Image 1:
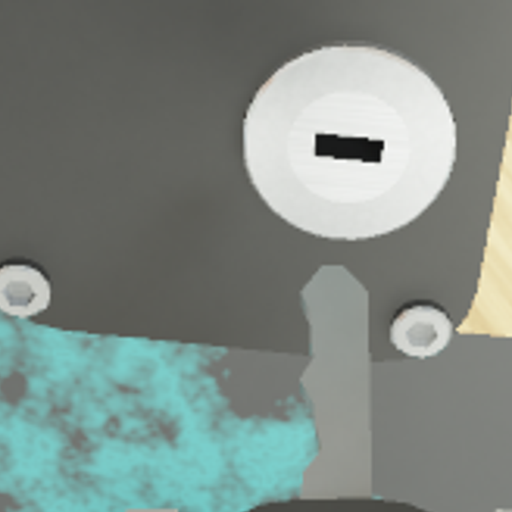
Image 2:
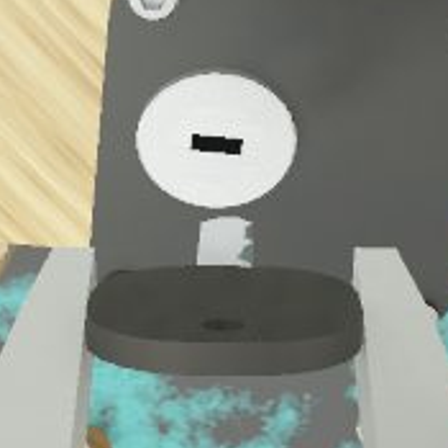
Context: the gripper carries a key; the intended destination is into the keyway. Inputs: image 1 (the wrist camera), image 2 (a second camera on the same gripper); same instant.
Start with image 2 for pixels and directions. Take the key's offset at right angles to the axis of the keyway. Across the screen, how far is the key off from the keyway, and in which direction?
1.6 mm to the right
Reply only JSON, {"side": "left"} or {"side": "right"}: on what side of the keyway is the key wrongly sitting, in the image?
{"side": "right"}
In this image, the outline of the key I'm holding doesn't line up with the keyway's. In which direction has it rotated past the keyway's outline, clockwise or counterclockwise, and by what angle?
Counterclockwise, 6.6°.
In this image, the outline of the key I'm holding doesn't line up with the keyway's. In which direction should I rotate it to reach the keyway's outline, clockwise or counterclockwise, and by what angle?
Clockwise, 6.6°.
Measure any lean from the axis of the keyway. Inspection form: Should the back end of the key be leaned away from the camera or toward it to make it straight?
The back end should be leaned 23.6° away from the camera.
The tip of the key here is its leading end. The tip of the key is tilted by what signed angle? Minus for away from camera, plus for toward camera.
-23.6°
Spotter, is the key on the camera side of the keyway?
Yes
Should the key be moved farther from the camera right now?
Yes
